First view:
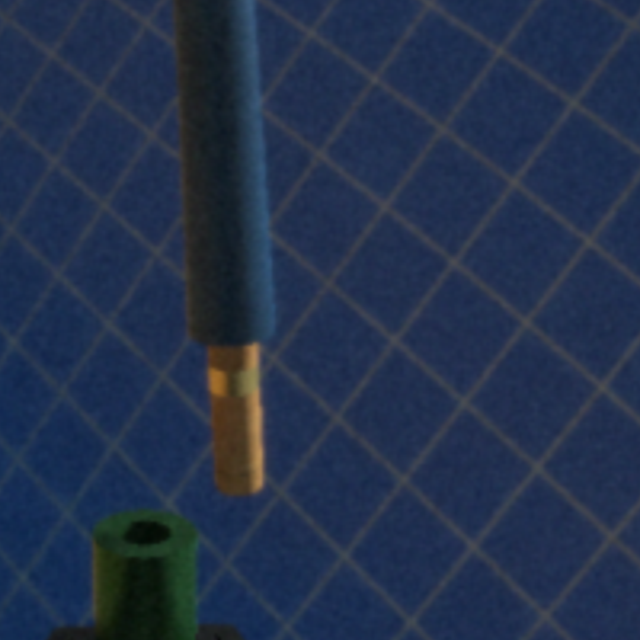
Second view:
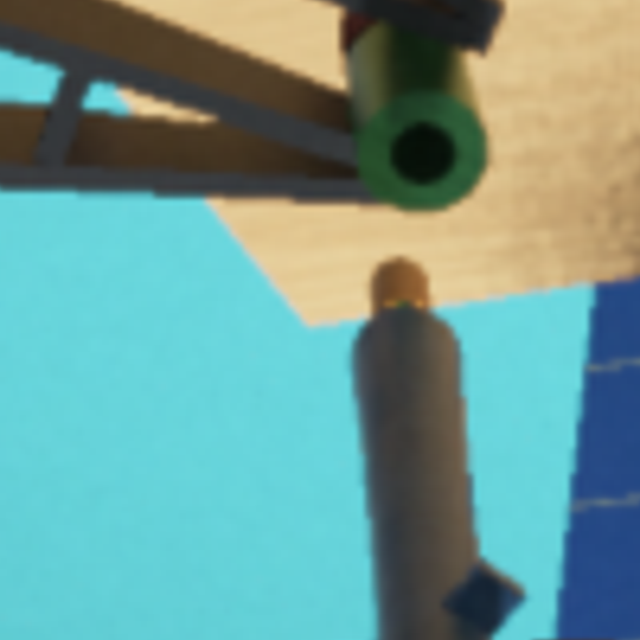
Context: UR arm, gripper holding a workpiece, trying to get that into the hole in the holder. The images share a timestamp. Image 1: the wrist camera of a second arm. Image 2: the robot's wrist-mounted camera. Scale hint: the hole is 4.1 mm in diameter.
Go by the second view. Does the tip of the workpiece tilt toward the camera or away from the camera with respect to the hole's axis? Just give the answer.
away

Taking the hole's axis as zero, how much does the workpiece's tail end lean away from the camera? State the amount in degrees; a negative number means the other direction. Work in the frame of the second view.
-6

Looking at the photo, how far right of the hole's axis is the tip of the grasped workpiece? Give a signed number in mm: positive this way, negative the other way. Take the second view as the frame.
-2.9

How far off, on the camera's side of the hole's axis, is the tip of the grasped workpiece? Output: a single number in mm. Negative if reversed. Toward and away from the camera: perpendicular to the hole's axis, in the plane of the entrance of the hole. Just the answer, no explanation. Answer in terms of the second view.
-6.6

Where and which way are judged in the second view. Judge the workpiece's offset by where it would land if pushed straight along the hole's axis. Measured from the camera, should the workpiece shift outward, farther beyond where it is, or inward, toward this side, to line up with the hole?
Inward

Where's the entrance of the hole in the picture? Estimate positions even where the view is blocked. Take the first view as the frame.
(144,532)

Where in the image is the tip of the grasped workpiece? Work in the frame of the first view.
(239,485)

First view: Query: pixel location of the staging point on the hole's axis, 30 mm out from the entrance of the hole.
(145,142)

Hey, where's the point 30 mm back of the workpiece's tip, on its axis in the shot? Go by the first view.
(218,98)

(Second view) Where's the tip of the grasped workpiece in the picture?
(398,284)

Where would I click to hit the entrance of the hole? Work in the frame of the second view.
(423,154)

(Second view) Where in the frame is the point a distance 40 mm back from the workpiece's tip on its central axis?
(425,558)

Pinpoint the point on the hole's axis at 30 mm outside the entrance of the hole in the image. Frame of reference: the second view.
(469,373)

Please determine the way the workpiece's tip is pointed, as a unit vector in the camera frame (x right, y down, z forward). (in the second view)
[-0.08, -0.44, 0.89]

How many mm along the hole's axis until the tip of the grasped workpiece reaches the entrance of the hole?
3.5 mm

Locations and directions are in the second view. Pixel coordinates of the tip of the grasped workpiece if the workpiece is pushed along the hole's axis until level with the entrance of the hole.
(394,260)

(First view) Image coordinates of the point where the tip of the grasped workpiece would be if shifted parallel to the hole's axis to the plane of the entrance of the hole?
(237,526)

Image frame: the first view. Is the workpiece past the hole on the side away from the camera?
Yes
